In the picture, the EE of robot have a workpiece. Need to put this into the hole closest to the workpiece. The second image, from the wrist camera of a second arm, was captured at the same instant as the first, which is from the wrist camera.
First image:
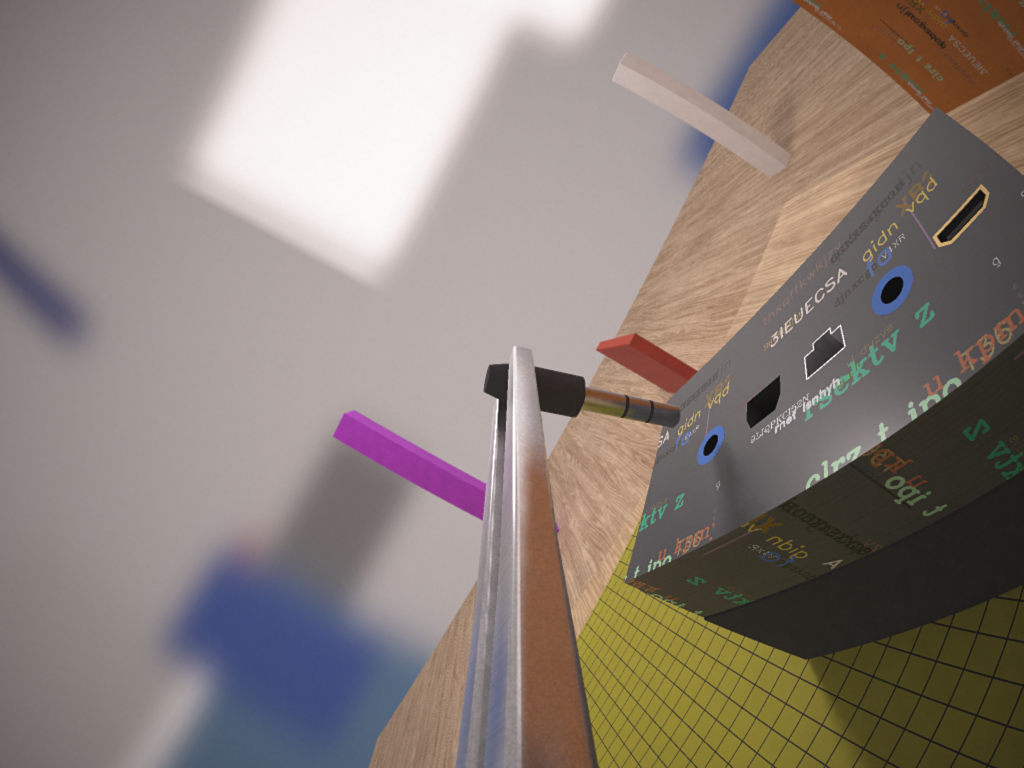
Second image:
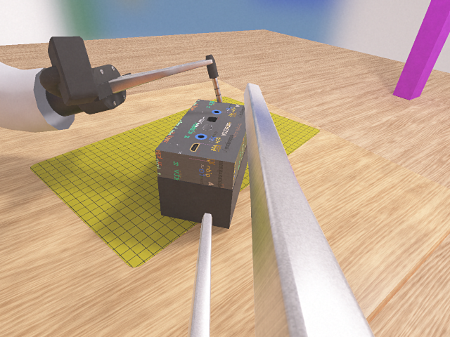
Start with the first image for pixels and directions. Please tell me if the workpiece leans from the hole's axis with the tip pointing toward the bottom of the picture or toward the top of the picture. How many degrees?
16° up

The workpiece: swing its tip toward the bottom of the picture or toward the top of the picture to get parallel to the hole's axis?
down

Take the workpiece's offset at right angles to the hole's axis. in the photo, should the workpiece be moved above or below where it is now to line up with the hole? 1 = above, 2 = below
2

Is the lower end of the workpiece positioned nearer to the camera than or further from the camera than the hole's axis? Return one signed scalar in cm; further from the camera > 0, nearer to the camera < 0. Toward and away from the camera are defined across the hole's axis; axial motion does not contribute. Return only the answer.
0.34

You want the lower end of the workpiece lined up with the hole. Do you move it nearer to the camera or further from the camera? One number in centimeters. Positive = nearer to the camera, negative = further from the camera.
0.34

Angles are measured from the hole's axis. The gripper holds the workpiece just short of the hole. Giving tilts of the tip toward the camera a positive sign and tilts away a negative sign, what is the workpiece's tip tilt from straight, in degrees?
-9°

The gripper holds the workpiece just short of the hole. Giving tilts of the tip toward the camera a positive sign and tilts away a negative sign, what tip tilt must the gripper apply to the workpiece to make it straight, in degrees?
+9°
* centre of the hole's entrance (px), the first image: (710, 445)
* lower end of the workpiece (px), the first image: (676, 417)
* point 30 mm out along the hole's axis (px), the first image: (622, 394)
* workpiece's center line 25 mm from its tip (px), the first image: (595, 400)
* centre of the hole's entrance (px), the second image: (216, 112)
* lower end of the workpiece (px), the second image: (220, 102)
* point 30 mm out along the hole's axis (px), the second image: (217, 87)
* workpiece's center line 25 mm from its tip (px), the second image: (215, 81)
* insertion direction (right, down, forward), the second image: [-0.06, 0.82, 0.57]
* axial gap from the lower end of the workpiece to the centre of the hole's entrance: 1.21 cm
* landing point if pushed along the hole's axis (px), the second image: (219, 112)
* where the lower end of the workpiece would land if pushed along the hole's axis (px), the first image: (709, 436)
